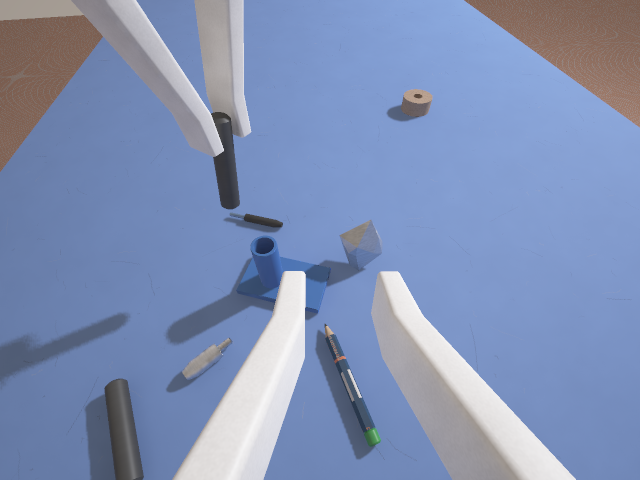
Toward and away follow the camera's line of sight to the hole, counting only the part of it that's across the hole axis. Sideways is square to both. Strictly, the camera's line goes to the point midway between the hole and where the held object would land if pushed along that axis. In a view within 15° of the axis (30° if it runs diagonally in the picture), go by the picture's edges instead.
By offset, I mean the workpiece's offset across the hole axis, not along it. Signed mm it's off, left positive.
14.2 mm
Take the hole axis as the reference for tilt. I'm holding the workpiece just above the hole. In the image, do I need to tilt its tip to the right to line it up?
Yes
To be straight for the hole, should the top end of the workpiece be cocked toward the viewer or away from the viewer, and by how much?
Toward the viewer, 6°
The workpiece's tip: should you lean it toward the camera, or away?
away
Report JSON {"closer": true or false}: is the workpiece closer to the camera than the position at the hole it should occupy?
{"closer": false}
